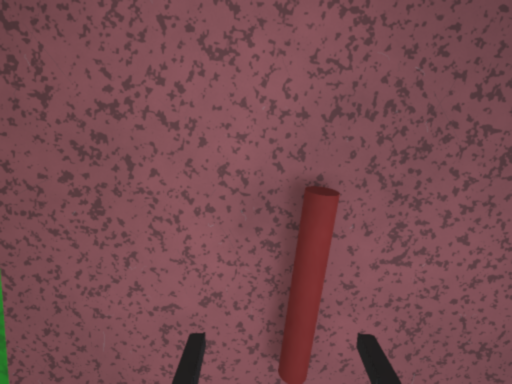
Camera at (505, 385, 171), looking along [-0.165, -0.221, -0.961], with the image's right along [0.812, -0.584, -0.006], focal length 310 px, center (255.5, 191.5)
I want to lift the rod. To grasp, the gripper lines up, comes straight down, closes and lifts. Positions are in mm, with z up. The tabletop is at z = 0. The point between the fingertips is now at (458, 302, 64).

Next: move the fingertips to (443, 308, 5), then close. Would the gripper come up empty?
Yes
